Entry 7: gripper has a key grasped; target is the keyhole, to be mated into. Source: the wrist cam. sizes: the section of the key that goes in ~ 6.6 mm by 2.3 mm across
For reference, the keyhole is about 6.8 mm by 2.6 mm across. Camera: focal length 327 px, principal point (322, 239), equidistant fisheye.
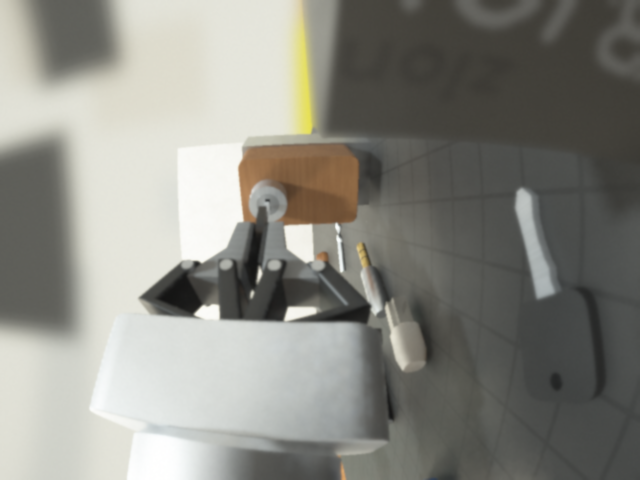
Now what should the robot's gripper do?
It's lined up and straight, so guide it straight in.
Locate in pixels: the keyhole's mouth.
(267, 204)
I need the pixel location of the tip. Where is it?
(267, 205)
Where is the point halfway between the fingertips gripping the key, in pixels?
(263, 238)
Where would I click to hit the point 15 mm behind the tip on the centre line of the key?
(266, 217)
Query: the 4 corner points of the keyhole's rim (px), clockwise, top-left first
(264, 198), (269, 198), (270, 210), (265, 210)
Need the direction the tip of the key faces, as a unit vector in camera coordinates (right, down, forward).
[-0.10, -0.47, 0.88]
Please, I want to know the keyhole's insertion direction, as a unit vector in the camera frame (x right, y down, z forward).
[-0.10, -0.47, 0.88]
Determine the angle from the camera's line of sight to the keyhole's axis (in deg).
22°
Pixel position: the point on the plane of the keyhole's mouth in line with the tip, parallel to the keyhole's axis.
(267, 204)
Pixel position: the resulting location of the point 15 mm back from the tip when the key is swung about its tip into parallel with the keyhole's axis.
(266, 217)
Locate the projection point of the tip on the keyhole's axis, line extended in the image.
(267, 205)
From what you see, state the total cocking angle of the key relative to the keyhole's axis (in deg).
0°
